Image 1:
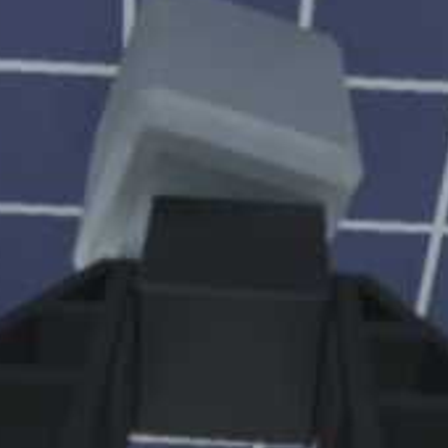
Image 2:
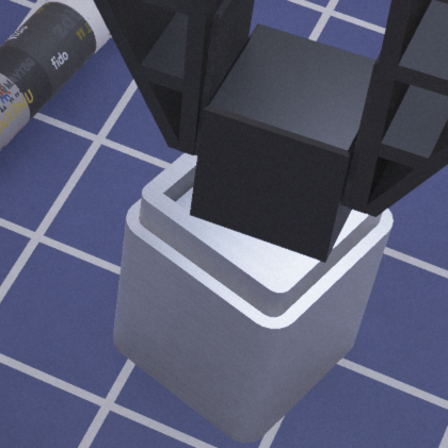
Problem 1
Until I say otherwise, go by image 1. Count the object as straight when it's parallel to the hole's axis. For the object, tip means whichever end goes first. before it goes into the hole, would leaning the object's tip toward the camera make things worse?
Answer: no
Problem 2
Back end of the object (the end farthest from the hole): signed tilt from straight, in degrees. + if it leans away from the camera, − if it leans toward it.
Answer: -6°
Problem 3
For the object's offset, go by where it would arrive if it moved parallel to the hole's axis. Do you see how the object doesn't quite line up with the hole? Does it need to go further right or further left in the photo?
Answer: It needs to go further left.
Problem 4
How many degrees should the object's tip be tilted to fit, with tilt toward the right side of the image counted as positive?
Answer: -2°
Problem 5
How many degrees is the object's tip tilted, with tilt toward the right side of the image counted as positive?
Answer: 2°
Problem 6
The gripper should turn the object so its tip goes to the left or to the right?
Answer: So the tip goes to the left.
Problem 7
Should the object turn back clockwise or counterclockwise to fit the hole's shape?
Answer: clockwise
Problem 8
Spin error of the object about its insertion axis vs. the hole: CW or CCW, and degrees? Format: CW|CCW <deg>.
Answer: CCW 17
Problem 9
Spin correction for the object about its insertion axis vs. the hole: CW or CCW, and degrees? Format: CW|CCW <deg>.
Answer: CW 17
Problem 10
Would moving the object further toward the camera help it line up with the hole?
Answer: Yes
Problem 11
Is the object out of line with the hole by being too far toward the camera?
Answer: No
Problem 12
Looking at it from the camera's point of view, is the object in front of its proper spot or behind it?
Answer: behind
